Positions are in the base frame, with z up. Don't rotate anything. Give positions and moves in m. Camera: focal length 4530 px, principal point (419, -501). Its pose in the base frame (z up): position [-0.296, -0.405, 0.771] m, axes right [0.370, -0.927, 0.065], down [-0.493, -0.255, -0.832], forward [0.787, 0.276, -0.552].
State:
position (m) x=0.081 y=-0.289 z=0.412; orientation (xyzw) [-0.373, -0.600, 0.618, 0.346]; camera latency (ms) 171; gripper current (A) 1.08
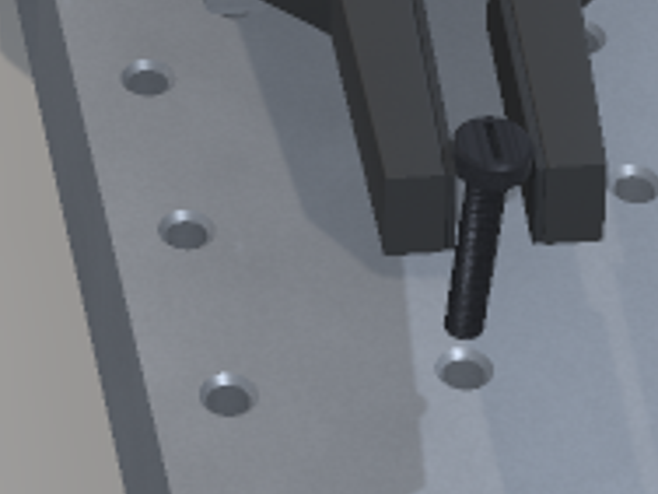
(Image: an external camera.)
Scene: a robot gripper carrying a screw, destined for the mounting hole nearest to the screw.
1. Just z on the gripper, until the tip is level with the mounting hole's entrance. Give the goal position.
x=0.081 y=-0.289 z=0.404
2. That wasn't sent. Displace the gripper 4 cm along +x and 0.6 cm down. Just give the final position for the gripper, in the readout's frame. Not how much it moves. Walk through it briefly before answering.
Now at x=0.081 y=-0.289 z=0.412
Move by x=0.040 y=0.000 z=-0.006
x: 0.081 + 0.040 = 0.121
y: -0.289 + 0.000 = -0.289
z: 0.412 - 0.006 = 0.406
So: x=0.121 y=-0.289 z=0.406
